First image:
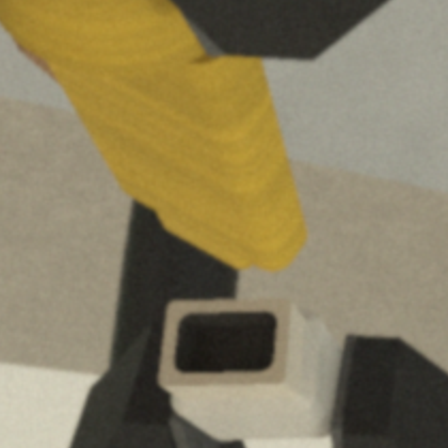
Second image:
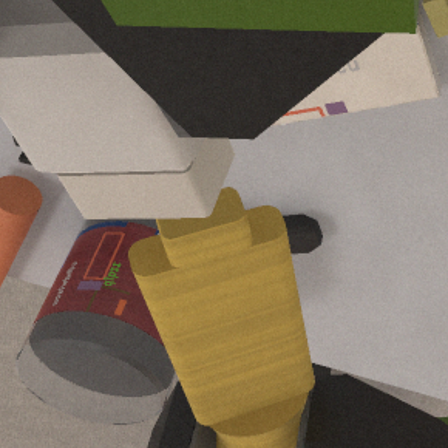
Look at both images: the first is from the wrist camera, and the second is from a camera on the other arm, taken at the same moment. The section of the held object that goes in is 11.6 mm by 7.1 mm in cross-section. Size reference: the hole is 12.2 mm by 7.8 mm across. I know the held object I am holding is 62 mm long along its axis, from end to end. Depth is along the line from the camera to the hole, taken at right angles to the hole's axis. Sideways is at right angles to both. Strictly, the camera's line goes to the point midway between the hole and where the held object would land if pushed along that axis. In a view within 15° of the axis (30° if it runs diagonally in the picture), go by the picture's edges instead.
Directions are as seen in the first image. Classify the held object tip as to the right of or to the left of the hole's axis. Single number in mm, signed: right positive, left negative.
+3.0

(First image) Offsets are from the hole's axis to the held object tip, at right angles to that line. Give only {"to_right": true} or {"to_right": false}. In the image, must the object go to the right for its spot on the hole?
{"to_right": false}

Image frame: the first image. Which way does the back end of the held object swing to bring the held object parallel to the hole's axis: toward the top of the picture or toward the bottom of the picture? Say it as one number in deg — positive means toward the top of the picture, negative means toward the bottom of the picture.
-0.8

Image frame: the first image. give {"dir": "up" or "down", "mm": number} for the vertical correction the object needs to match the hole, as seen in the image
{"dir": "down", "mm": 9.2}

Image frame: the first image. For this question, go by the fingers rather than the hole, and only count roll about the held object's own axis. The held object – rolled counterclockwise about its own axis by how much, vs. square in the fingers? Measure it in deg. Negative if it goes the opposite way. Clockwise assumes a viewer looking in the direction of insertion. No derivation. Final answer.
-23.9

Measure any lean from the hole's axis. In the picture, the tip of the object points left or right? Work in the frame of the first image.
left

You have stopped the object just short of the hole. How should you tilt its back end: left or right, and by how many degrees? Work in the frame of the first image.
Left, 8.1°

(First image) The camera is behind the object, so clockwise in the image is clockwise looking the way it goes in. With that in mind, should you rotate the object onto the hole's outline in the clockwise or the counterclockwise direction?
Rotate it in the counterclockwise direction.
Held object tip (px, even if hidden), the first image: (221, 226)
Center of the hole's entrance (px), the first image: (225, 341)
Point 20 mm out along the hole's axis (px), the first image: (164, 283)
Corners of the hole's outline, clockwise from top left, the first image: (179, 312), (278, 310), (273, 371), (172, 374)
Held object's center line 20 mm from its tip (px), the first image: (185, 141)
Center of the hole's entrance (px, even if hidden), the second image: (160, 184)
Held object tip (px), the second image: (199, 212)
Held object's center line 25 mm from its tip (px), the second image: (233, 322)
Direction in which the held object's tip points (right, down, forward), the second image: [0.00, -0.63, -0.78]
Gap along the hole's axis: 13.8 mm
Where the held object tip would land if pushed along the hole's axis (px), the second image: (161, 132)
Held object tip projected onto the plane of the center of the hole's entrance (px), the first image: (257, 270)
